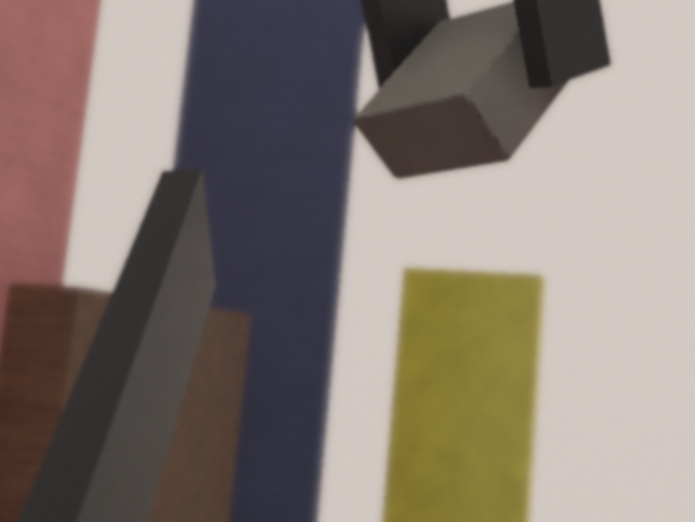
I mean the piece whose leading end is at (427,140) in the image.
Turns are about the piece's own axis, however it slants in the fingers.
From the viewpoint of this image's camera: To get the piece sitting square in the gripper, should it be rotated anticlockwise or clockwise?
Clockwise
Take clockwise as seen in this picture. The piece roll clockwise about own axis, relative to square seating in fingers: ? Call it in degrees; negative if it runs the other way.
-7.1
